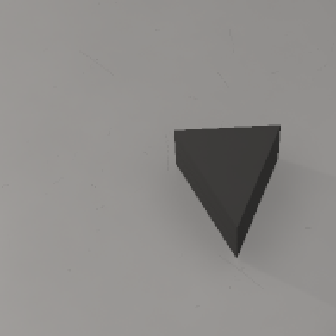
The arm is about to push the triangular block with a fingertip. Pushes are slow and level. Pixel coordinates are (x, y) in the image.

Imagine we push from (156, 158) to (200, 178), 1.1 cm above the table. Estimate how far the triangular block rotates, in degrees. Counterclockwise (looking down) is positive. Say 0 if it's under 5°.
-16
